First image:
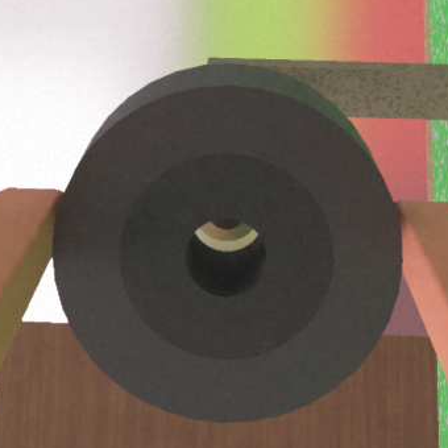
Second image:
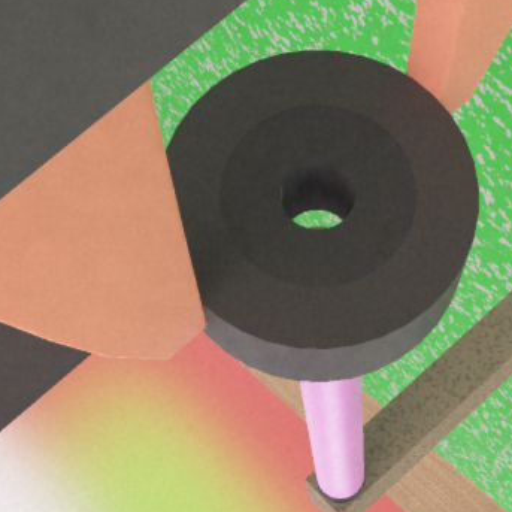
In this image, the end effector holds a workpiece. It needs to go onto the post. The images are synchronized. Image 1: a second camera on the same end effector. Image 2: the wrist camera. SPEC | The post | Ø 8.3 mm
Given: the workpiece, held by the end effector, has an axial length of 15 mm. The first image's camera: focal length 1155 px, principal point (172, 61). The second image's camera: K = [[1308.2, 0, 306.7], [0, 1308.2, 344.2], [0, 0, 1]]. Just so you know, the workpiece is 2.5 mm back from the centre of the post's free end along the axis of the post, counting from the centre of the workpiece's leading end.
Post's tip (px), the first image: (226, 211)
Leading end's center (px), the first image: (227, 216)
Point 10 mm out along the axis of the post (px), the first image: (226, 230)
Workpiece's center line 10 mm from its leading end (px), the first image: (226, 242)
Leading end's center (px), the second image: (317, 241)
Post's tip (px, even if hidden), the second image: (317, 249)
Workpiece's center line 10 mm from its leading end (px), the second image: (317, 211)
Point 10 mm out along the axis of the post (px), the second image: (314, 216)
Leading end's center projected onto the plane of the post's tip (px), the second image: (318, 249)
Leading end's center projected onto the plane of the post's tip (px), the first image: (227, 211)

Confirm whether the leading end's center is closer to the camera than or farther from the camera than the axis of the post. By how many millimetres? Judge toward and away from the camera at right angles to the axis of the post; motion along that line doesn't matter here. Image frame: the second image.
0.0 mm

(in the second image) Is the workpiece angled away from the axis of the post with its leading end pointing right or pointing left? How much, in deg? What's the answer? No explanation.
2° left

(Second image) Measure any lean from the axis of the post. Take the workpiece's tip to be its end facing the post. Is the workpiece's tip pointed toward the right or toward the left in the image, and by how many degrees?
Toward the left, 2°

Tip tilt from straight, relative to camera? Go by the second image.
3° away from the camera.

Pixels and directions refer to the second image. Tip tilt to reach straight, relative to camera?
3° toward the camera.
